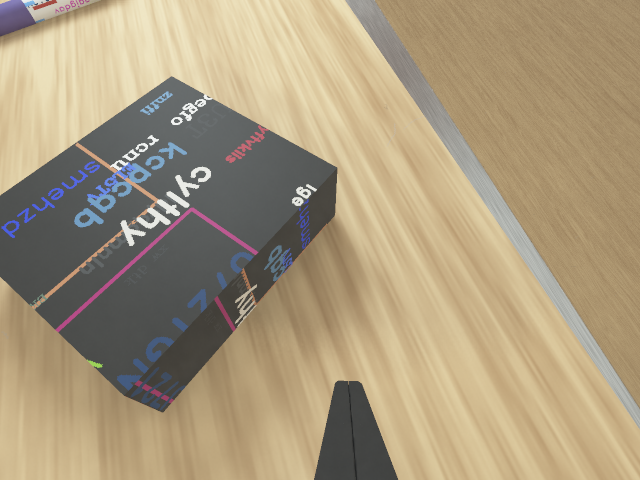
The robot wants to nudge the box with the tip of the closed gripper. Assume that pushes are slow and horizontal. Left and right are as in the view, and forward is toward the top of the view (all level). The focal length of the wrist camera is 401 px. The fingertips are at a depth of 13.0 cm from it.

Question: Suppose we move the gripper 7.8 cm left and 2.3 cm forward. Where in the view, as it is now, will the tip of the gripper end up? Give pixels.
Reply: (124, 317)

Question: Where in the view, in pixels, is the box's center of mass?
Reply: (167, 221)

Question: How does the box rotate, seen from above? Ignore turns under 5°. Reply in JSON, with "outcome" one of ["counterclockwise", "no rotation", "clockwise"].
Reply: {"outcome": "clockwise"}
